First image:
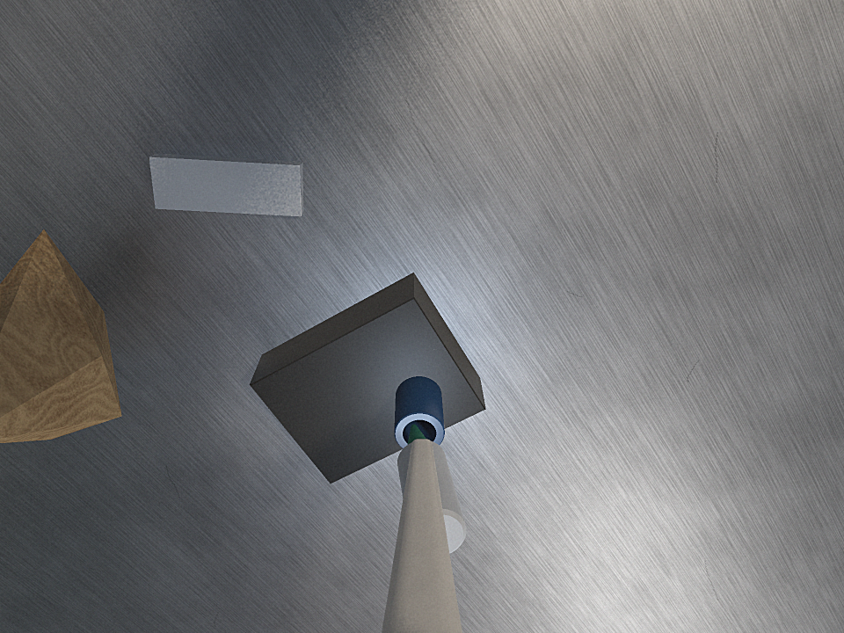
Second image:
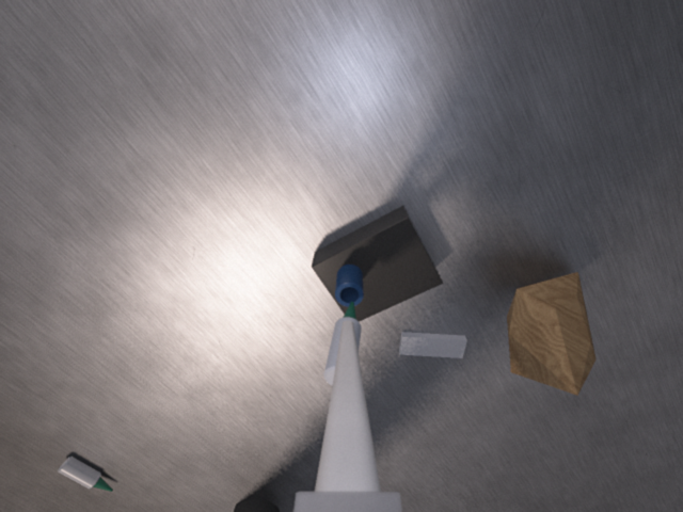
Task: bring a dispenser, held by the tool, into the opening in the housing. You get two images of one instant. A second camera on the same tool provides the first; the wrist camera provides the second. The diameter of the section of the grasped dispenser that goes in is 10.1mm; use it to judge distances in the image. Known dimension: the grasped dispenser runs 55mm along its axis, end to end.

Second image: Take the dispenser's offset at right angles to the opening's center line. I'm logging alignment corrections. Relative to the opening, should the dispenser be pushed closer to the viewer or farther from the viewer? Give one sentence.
It should be pushed closer to the viewer.
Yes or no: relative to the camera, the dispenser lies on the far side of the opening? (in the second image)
Yes
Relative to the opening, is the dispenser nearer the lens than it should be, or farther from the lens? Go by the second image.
Farther
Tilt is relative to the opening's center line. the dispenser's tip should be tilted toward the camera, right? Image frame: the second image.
no
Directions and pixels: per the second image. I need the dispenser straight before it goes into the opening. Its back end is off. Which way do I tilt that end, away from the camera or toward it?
Toward the camera.
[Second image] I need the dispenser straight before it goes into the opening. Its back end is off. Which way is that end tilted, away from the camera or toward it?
Away from the camera.
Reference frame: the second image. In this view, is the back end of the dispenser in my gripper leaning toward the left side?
Yes
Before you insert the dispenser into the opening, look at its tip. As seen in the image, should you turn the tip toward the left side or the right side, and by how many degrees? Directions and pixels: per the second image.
The left side, 6 degrees
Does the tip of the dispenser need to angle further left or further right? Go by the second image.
Further left
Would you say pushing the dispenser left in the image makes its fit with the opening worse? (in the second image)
No
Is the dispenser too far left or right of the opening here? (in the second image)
right
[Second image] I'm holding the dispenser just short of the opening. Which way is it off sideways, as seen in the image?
Right.
